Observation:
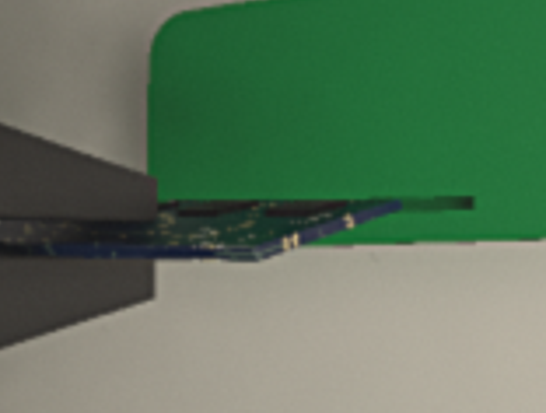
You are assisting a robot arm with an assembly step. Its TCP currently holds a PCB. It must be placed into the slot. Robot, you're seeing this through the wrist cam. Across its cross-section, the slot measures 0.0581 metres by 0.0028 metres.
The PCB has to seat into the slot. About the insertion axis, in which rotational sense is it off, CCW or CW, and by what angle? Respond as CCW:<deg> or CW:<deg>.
CW:2
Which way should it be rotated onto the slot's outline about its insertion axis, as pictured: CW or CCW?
CCW
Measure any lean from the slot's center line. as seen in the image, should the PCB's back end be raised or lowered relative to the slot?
it should be raised.
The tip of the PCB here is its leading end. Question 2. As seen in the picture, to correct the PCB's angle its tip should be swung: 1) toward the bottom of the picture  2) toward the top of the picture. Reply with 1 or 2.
1
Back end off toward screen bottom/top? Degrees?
Toward screen bottom, 7°
